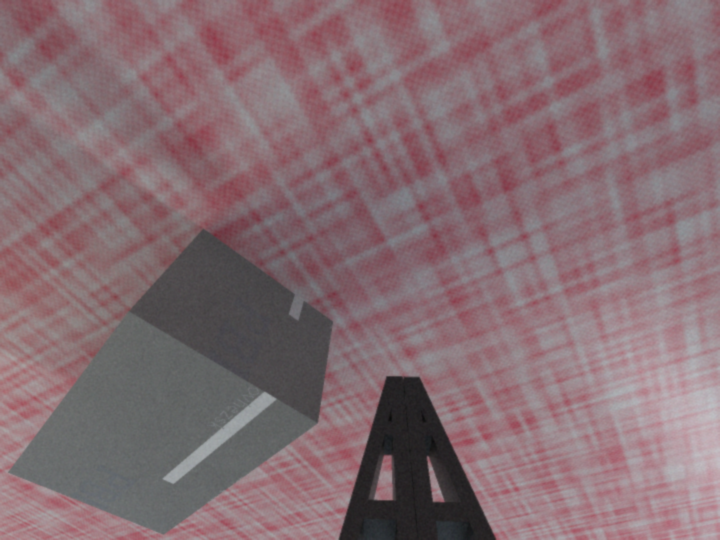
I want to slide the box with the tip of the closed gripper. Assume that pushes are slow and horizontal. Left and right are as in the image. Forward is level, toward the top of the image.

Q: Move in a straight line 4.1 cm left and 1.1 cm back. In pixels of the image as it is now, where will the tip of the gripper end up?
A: (257, 407)

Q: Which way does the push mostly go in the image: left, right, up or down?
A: left

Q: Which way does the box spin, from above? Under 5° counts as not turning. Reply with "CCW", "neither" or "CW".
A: neither

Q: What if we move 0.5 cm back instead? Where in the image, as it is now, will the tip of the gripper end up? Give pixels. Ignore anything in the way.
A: (402, 397)

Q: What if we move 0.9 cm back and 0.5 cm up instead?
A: (401, 422)

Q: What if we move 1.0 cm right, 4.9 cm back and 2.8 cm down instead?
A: (416, 415)

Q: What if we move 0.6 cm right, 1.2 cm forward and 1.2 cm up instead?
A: (436, 387)

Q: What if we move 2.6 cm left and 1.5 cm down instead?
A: (314, 343)
